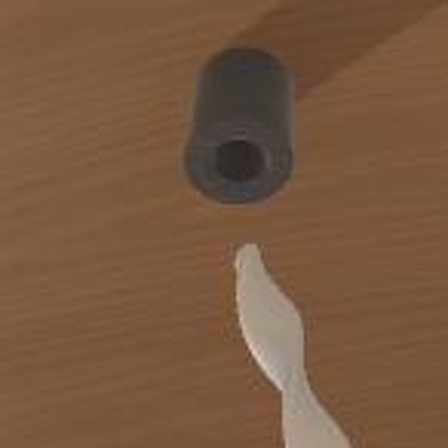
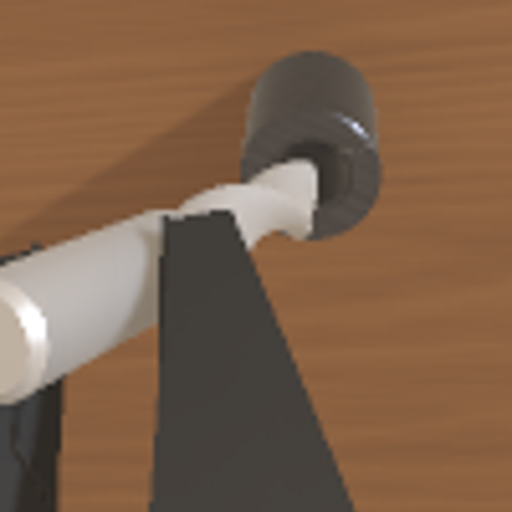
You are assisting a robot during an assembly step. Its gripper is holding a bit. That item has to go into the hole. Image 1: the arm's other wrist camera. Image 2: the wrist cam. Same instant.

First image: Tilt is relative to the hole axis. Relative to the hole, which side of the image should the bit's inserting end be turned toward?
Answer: Right
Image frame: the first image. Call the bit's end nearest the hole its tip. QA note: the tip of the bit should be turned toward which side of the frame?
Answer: Right
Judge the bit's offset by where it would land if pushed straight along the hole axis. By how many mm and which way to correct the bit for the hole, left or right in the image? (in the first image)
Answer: 3 mm left
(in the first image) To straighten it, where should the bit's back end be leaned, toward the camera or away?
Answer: It should be leaned toward the camera.
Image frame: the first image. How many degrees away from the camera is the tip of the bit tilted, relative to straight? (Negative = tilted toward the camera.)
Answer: -12°
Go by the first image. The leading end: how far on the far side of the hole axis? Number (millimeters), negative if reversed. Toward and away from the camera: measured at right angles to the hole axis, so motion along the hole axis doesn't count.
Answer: 6
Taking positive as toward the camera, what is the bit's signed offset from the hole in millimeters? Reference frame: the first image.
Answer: -6 mm
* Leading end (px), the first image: (247, 259)
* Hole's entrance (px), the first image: (238, 164)
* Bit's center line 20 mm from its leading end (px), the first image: (279, 345)
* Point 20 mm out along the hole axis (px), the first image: (234, 226)
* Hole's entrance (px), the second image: (310, 177)
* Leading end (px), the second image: (299, 198)
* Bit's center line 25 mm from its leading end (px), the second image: (244, 223)
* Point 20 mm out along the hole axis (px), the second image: (309, 228)
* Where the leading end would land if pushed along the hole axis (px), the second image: (301, 140)
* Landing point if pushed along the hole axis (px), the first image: (249, 186)
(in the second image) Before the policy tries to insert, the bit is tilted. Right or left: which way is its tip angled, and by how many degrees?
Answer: Right, 15 degrees
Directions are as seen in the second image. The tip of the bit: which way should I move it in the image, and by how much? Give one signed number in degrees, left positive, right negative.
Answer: 15°
